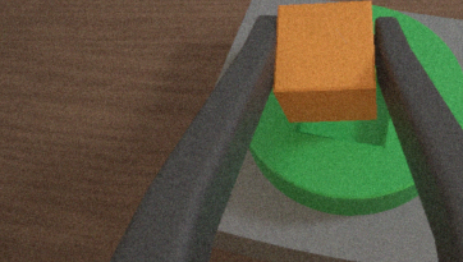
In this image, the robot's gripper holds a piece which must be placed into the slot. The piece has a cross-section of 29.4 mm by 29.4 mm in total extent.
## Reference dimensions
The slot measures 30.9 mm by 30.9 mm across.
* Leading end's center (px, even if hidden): (332, 82)
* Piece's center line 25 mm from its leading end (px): (325, 50)
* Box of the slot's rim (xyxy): [294, 60, 394, 144]
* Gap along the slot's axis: 9.9 mm
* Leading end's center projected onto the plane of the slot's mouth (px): (332, 97)

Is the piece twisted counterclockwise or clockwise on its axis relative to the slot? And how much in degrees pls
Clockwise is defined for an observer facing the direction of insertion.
Counterclockwise, 11.7°

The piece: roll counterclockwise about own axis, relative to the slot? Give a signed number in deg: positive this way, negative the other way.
11.7

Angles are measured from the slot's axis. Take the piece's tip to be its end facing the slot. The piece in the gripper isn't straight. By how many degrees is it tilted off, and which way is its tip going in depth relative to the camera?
10.5°, tip away from the camera

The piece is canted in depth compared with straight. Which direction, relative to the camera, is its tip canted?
Away from the camera

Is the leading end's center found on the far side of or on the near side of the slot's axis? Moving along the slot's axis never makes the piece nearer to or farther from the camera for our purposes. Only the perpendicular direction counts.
Far side

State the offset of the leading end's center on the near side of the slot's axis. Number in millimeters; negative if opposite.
-1.4

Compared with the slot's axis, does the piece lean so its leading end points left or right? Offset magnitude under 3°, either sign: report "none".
Right

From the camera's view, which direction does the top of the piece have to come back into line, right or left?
Right
